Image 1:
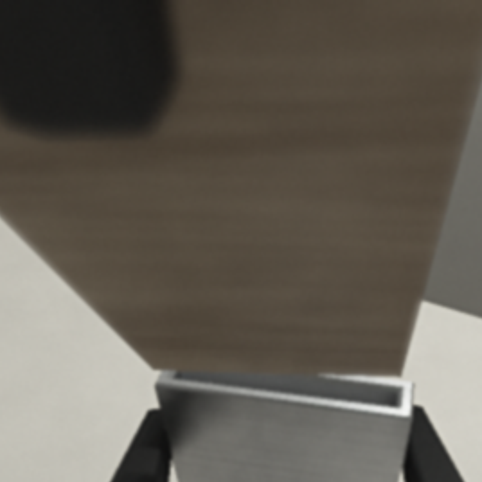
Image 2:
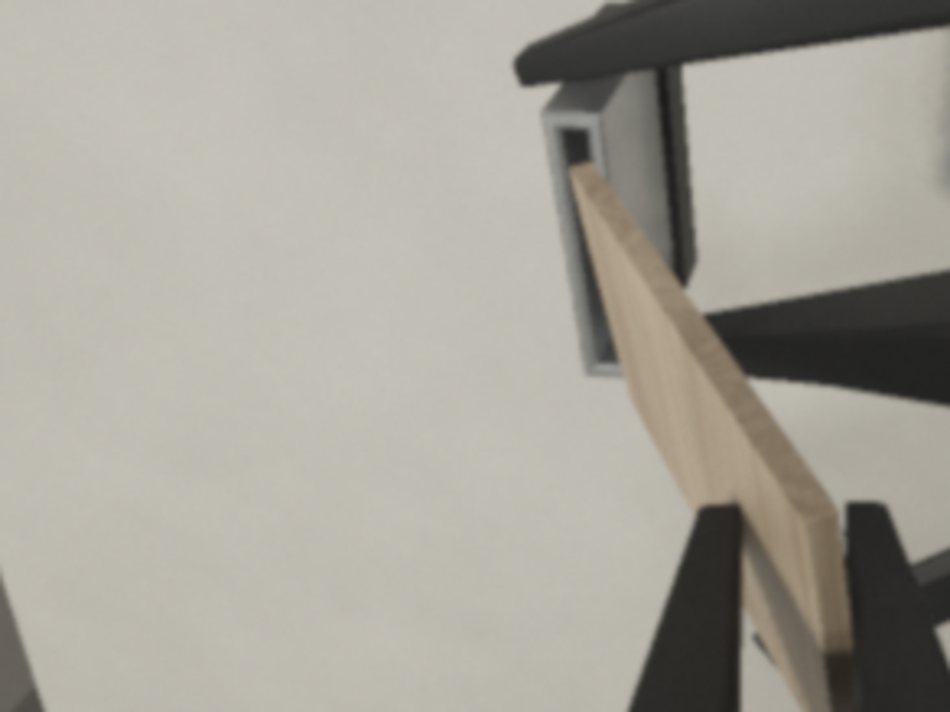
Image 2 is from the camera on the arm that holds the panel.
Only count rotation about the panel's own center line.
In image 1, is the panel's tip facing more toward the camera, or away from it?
Away
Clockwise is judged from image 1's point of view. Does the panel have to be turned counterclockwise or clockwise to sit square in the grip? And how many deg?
6° clockwise
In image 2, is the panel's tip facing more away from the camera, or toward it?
Away
